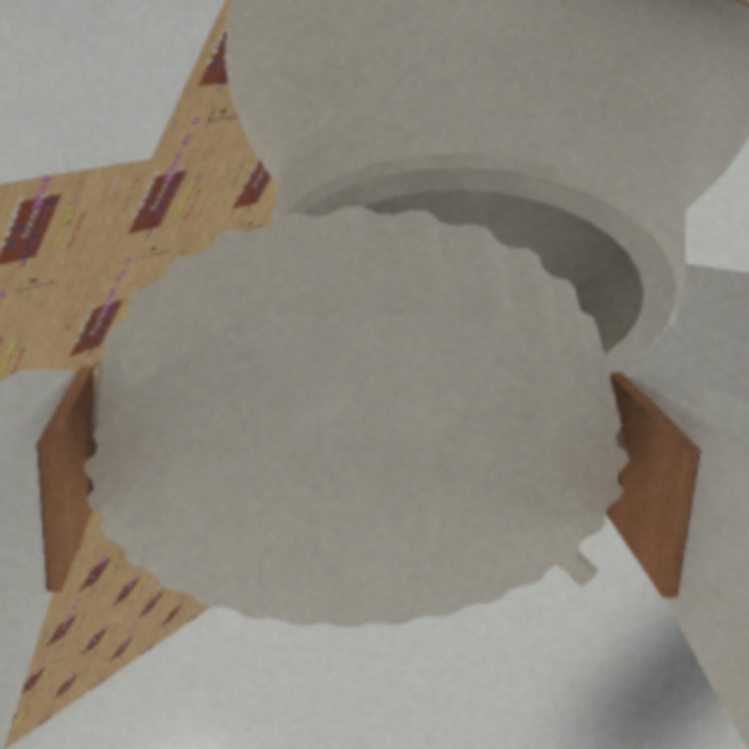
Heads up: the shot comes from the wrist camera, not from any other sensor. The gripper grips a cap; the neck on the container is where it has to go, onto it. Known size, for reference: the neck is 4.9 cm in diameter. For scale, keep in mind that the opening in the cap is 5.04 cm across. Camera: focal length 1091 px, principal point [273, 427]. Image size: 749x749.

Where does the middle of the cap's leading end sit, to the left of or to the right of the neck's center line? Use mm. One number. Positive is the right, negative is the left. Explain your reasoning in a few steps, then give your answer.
Leading end at [348, 401], neck at [465, 299]
Gap along the axis ≈ 16.4 mm
Pushed straight on, it lands at [366, 280]
Its miss has a component of 100.9 px to the left
Scale that way ≈ 8.48 px/mm
Offset = 100.9 / 8.48 = 11.9 mm
So: -11.9
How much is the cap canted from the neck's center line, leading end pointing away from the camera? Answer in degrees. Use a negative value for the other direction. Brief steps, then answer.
If it were straight, the cap would be seen about 62° from end-on
It's seen about 50° from end-on
Its rear end leans 62 - 50 = 12° nearer to the camera, so its leading end points further from the camera
So: 12
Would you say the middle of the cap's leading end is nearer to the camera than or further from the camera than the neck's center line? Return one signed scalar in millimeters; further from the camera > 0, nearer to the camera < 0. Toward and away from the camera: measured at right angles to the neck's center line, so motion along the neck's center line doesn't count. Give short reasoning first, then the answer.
Leading end at [348, 401], neck at [465, 299]
Gap along the axis ≈ 16.4 mm
Pushed straight on, it lands at [366, 280]
Its miss has a component of 8.1 px nearer to the camera
Scale that way ≈ 4.76 px/mm
Offset = 8.1 / 4.76 = 1.7 mm
So: -1.7
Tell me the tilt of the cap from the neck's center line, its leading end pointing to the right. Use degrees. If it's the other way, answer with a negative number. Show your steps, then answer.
Leading end at [348, 401]
10 mm back along its center line: [351, 473]
If it were straight, that would be at [336, 482]
The difference has a component of 14.9 px to the right
At about 9.34 px/mm, that's 14.9 / 9.34 = 1.6 mm
Its rear end leans asin(1.6 / 10) = 9° that way, so its leading end points to the left
So: -9
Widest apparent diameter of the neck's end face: 405 px
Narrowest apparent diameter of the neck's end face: 226 px
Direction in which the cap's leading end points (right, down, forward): [0.01, -0.78, 0.63]
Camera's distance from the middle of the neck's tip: 13.2 cm
